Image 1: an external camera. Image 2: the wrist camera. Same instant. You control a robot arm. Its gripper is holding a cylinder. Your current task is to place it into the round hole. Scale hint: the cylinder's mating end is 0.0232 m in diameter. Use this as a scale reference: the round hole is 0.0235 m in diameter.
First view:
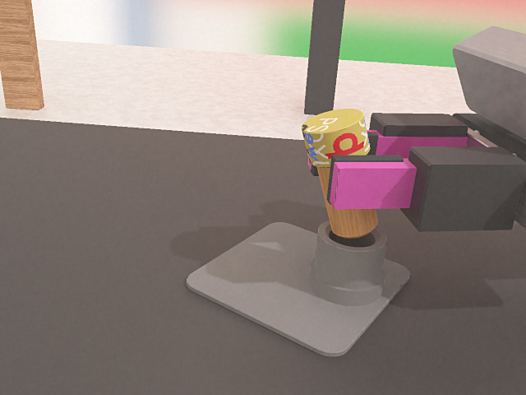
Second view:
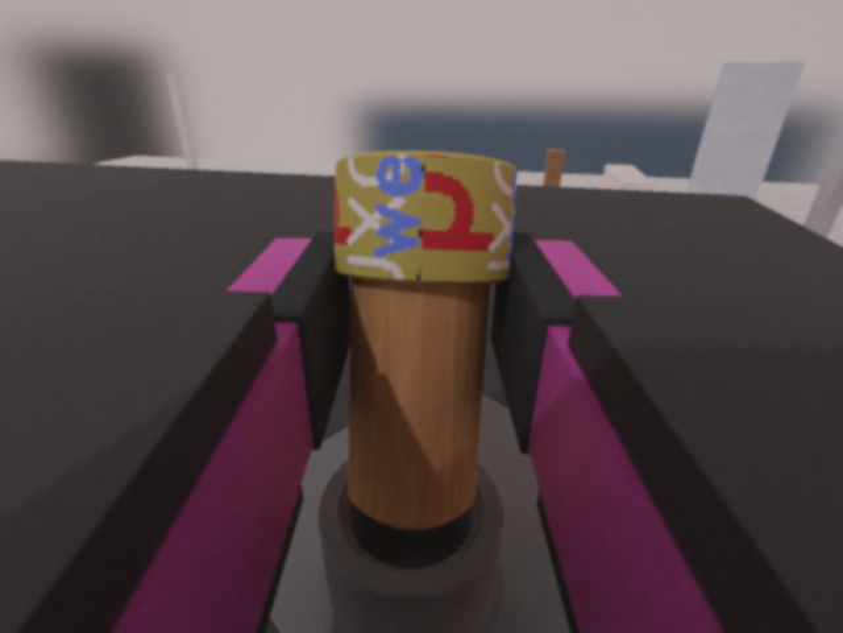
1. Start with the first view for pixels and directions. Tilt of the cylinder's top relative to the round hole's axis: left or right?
left
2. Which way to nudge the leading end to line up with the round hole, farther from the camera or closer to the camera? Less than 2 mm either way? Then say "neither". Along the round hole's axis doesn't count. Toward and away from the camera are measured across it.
neither
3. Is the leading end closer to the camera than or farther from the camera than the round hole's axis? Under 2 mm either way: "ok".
ok
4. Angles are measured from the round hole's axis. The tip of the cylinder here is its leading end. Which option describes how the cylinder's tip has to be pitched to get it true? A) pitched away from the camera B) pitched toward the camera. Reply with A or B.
B
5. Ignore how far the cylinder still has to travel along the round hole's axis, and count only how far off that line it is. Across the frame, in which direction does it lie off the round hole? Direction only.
right
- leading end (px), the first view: (355, 228)
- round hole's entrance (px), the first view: (352, 233)
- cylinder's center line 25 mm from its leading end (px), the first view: (345, 183)
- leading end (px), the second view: (411, 495)
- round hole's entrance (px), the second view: (410, 501)
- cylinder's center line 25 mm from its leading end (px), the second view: (417, 364)
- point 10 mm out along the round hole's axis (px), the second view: (410, 463)
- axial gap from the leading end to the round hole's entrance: 3 mm
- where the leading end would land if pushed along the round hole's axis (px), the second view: (411, 506)
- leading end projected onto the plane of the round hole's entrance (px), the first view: (354, 233)
